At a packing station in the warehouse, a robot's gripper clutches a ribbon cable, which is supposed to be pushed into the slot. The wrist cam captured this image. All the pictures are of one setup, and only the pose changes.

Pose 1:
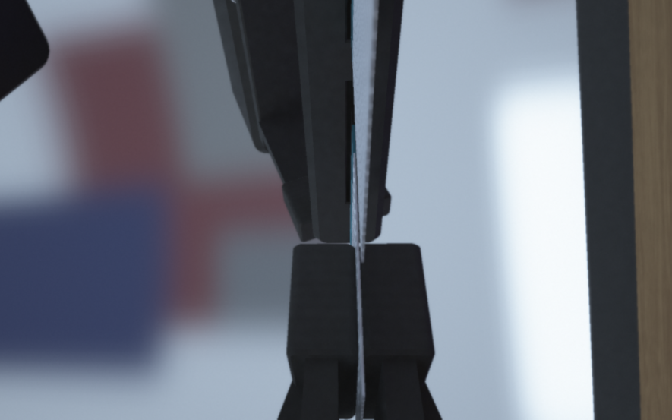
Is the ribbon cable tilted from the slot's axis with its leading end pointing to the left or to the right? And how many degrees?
0 degrees
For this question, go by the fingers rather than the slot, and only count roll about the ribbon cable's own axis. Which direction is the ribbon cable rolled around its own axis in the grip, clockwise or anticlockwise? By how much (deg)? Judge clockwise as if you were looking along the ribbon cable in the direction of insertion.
0 degrees
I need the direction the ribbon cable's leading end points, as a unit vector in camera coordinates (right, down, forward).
[0.02, -0.76, 0.65]
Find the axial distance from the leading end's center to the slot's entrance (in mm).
5.6 mm

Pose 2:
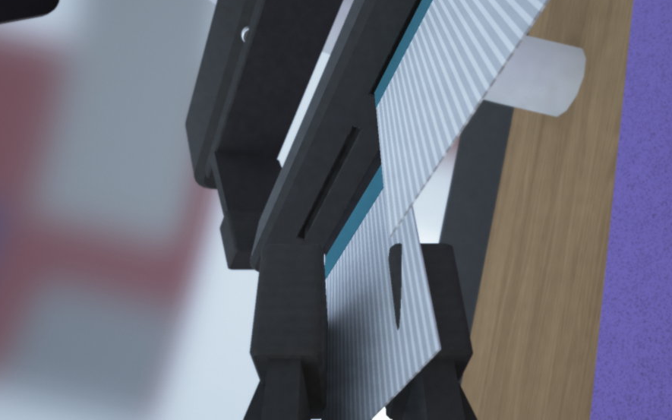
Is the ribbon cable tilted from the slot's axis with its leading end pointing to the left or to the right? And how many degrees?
left, 1 degree
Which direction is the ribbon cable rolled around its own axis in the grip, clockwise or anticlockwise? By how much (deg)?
clockwise, 25 degrees
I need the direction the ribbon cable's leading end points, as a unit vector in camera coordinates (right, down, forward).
[0.03, -0.61, 0.79]
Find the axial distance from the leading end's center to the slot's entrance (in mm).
9.3 mm

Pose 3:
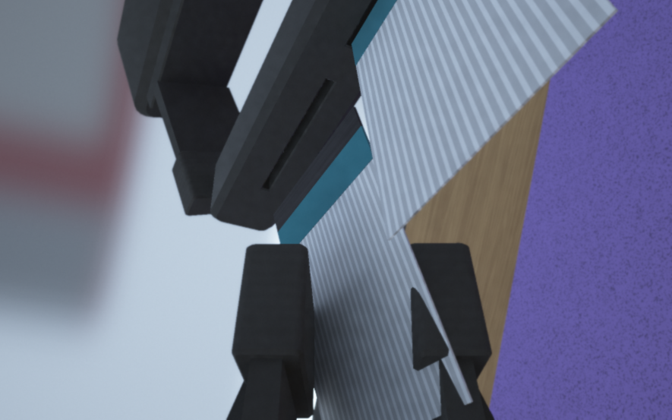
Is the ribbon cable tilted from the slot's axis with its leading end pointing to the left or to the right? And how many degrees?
left, 11 degrees
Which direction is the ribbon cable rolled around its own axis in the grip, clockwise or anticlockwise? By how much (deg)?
clockwise, 32 degrees
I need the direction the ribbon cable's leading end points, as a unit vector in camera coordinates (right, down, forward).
[-0.24, -0.81, 0.54]
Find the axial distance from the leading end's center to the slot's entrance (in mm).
11.7 mm

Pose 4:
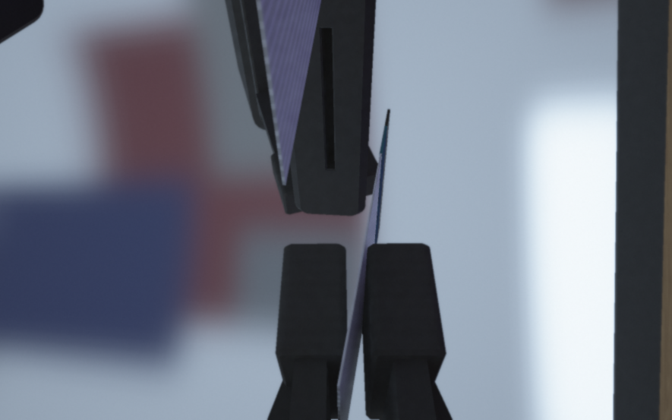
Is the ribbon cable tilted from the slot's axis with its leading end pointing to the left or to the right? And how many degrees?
right, 6 degrees
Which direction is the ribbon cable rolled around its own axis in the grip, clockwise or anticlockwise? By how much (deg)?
0 degrees
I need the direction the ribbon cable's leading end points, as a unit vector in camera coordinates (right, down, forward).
[0.21, -0.73, 0.65]
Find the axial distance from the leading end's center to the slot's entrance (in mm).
7.3 mm

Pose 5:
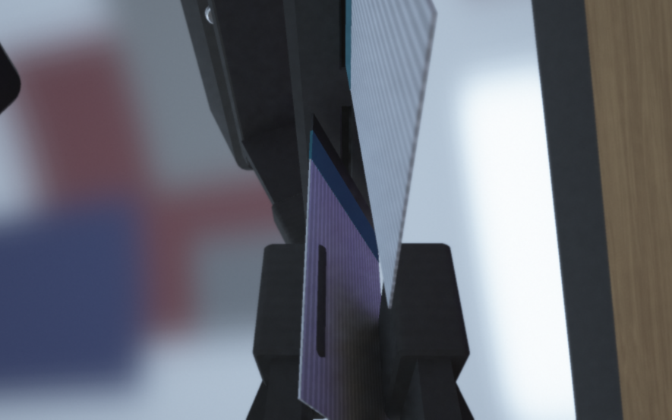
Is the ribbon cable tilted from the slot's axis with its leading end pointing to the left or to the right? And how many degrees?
right, 5 degrees
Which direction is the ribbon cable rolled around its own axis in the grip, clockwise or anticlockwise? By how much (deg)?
anticlockwise, 22 degrees
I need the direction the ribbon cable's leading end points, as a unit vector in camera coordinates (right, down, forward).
[0.02, -0.76, 0.65]
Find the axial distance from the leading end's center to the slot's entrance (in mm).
1.8 mm

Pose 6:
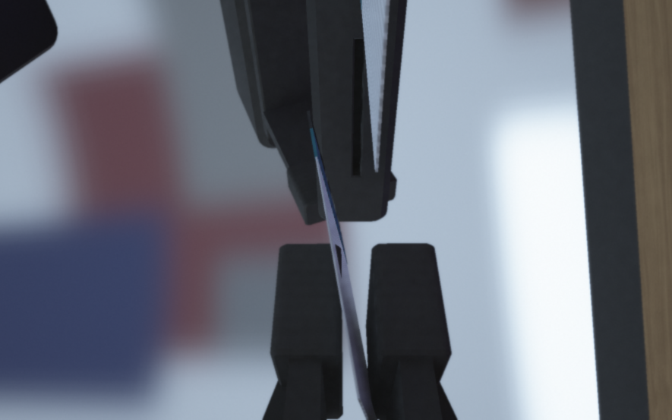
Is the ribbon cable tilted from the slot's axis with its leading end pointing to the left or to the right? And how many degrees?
left, 8 degrees
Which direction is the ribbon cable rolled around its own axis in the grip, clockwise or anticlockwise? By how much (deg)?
anticlockwise, 8 degrees
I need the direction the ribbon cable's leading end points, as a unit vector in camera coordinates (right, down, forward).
[-0.13, -0.75, 0.65]
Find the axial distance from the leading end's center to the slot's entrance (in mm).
10.2 mm

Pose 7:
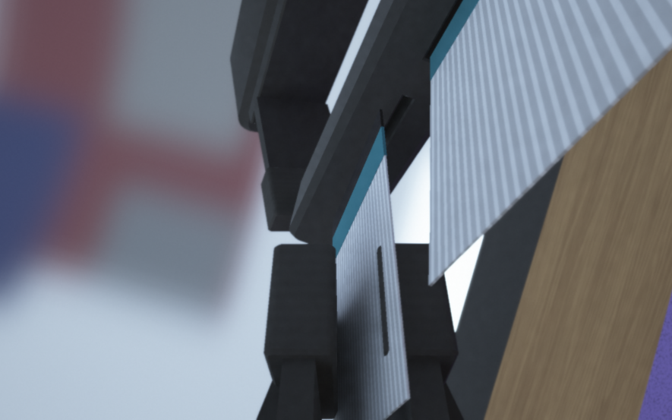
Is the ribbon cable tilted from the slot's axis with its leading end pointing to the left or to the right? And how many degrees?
left, 8 degrees
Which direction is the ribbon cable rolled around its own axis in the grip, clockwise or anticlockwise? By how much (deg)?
clockwise, 15 degrees
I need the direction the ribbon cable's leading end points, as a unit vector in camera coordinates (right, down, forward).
[0.02, -0.76, 0.65]
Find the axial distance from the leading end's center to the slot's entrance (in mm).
3.6 mm

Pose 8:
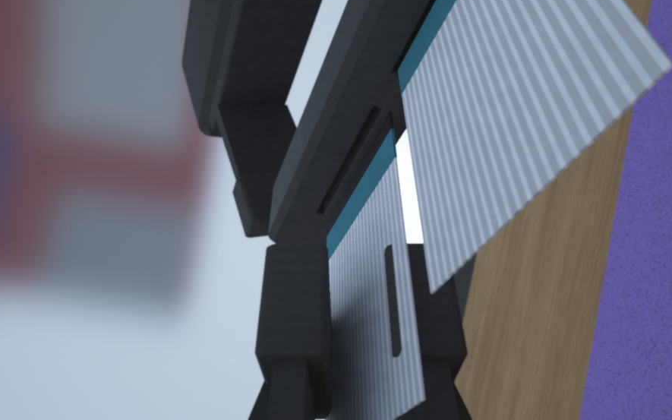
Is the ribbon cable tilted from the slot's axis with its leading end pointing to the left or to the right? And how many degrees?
0 degrees
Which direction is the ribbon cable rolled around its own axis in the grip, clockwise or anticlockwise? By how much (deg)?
clockwise, 21 degrees
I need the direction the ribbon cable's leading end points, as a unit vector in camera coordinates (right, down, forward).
[0.02, -0.76, 0.65]
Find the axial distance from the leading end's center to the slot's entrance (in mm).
5.5 mm
